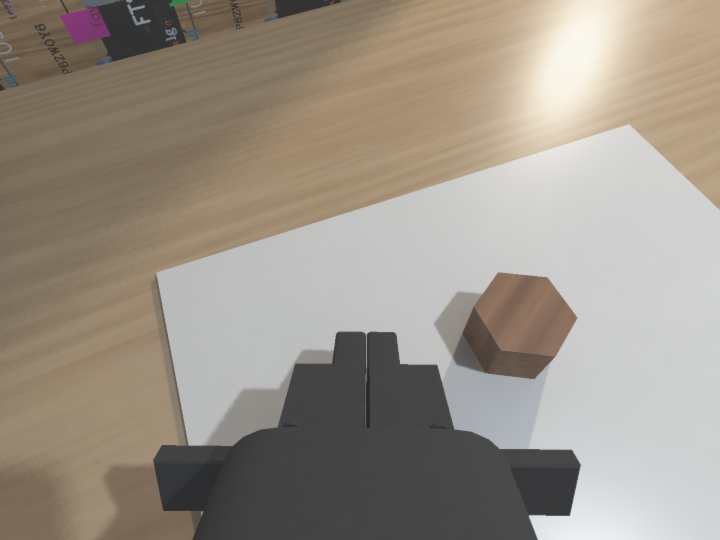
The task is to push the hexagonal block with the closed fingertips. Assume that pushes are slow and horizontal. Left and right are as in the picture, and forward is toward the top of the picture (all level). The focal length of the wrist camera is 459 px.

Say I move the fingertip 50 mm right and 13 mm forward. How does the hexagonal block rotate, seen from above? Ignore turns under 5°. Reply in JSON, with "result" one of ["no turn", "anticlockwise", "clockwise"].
{"result": "no turn"}

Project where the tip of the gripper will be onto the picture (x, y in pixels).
(497, 324)

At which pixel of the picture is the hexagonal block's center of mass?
(516, 325)

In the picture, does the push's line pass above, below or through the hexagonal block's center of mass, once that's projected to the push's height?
Through it

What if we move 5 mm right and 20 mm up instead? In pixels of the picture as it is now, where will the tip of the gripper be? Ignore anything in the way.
(380, 334)

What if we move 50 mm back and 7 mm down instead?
(367, 513)

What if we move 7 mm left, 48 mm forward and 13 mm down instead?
(349, 266)
